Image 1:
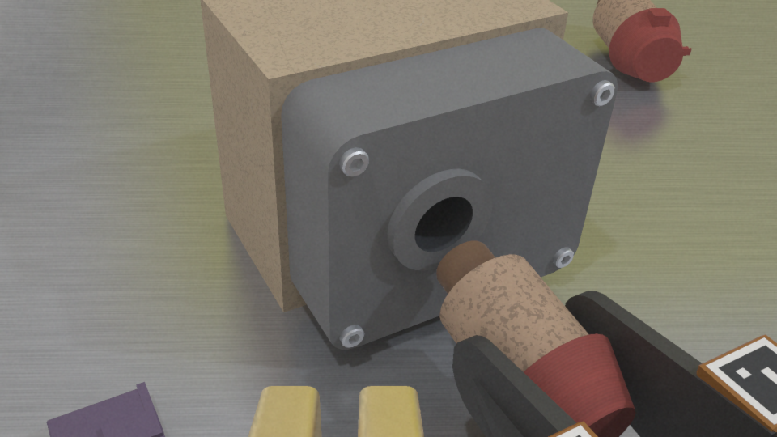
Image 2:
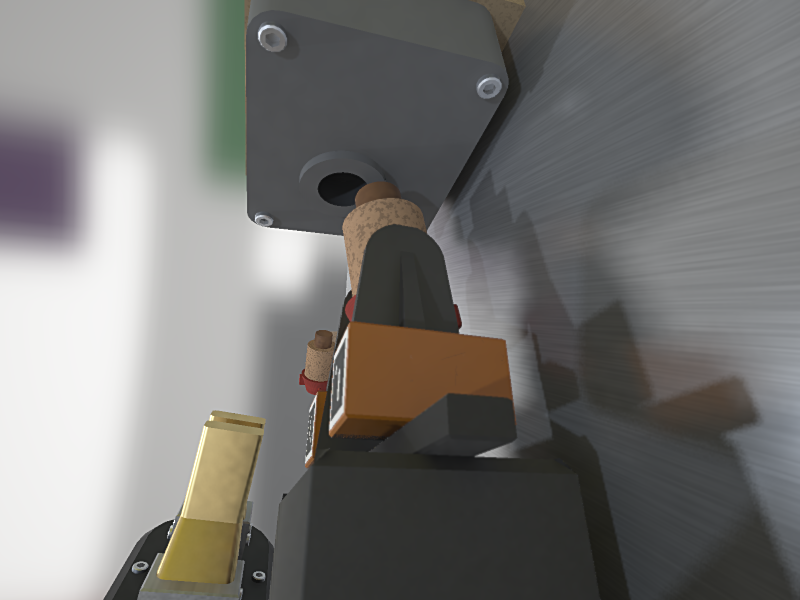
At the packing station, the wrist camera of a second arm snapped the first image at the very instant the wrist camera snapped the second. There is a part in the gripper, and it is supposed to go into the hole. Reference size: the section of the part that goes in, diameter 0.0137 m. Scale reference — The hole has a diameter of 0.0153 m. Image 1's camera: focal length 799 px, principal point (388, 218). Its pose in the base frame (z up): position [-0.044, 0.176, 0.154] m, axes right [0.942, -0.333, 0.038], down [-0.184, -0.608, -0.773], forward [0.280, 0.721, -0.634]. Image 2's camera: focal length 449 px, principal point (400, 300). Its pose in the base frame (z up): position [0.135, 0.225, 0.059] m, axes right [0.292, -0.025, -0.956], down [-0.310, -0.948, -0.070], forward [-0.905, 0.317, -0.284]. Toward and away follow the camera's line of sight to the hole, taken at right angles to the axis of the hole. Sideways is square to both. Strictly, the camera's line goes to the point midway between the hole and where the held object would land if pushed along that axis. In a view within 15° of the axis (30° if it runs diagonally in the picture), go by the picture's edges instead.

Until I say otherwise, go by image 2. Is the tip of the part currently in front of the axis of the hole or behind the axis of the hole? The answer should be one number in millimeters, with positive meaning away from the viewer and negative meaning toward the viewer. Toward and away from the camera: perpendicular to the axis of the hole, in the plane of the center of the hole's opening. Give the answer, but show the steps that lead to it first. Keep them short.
Image 2: tip at (377, 196), hole at (343, 190)
Image 1: tip at (460, 261), hole at (444, 224)
Let g be the gap along the axis, d the offset away from image 2's camera, and s the offset to the right in image 2
s ≈ 10.2 mm
In image 2 it looks 1.6 mm out along the axis: 0.75 g + 0.66 d - 0.03 s = 1.6
In image 1 it looks -2.9 mm across the axis (right is positive): -0.93 d - 0.37 s = -2.9
Solving: g = 3.4 mm, d = -0.9 mm
Final answer: -0.9
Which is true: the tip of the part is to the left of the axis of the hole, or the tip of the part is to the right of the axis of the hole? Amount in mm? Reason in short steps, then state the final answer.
Tip at (377, 196), hole at (343, 190)
Gap along the axis ≈ 3.4 mm
Pushed straight in, it lands at (377, 187)
Its miss has a component of 33.9 px to the right
Scale that way ≈ 3.32 px/mm
Offset = 33.9 / 3.32 = 10.2 mm
Final answer: right, 10.2 mm
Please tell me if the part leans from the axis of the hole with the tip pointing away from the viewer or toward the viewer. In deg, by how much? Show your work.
If it were straight, the part would be seen about 50° from end-on
It's seen about 52° from end-on
Its rear end leans 52 - 50 = 2° away from the viewer, so its tip points toward the viewer
Final answer: toward, 2 degrees
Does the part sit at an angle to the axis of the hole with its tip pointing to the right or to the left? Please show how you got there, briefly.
Tip at (377, 196)
10 mm back along its center line: (382, 223)
If it were straight, that would be at (379, 223)
The difference has a component of 3.7 px to the right
At about 3.46 px/mm, that's 3.7 / 3.46 = 1.1 mm
Its rear end leans asin(1.1 / 10) = 6° that way, so its tip points to the left
Final answer: left
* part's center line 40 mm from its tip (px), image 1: (565, 396)
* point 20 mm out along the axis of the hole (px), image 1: (494, 280)
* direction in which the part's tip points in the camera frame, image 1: [-0.47, -0.65, 0.59]
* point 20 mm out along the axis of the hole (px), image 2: (344, 245)
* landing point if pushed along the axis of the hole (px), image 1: (452, 252)
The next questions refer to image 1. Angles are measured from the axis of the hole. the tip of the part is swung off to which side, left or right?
right
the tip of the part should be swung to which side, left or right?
left
